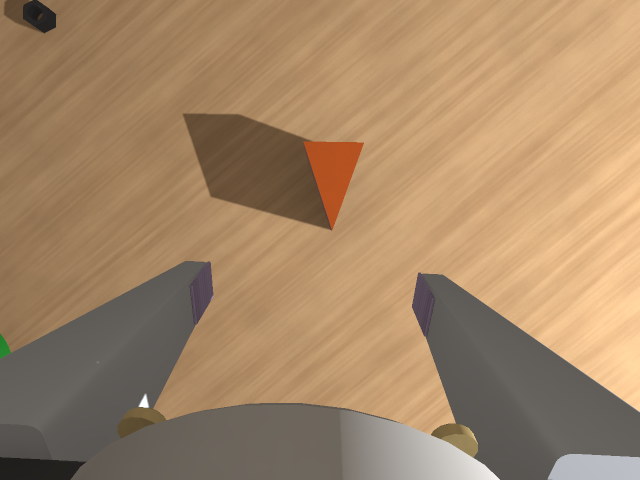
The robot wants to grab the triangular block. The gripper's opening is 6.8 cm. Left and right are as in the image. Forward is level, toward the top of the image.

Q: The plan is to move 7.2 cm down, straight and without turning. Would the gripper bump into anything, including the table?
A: No
